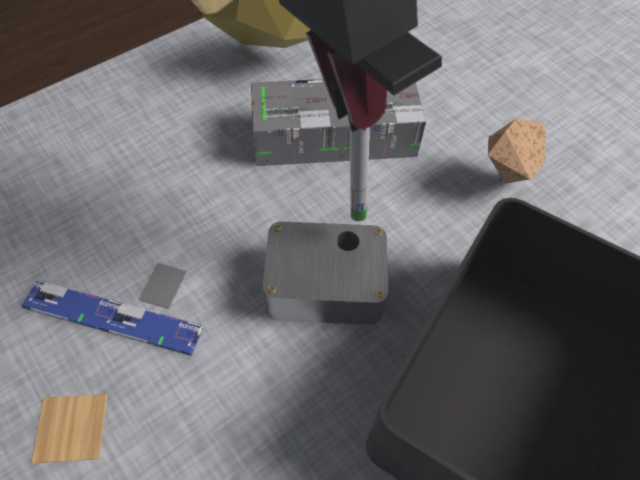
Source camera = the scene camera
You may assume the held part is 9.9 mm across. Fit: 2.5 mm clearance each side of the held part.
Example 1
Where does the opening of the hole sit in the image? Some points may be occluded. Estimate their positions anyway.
[347, 241]
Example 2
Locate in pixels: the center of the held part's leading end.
[358, 216]
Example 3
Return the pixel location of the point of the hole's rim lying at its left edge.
[336, 239]
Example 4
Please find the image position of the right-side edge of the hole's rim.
[359, 242]
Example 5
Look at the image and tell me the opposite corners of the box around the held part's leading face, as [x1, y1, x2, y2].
[352, 211, 364, 221]
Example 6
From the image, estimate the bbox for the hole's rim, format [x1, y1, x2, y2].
[336, 231, 359, 251]
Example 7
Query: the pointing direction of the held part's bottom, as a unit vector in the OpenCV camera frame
[0.04, 0.61, 0.79]
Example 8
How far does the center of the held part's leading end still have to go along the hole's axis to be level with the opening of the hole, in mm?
23.0 mm
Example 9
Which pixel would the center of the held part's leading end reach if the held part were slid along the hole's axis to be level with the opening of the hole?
[355, 236]
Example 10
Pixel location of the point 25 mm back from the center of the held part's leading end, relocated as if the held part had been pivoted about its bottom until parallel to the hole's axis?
[361, 191]
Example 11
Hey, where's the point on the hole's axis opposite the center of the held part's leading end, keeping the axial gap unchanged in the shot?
[350, 221]
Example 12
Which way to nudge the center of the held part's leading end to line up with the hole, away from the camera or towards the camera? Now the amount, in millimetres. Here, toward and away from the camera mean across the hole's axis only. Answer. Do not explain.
4.1 mm towards
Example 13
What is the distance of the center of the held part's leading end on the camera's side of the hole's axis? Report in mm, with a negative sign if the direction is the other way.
-4.1
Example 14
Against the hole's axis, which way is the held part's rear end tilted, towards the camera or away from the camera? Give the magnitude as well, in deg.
5.7° away
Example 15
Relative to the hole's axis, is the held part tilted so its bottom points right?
Yes
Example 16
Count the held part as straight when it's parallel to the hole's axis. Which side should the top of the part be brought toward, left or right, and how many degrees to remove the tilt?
Right, 4.4°
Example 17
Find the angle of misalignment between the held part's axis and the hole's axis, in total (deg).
7.2
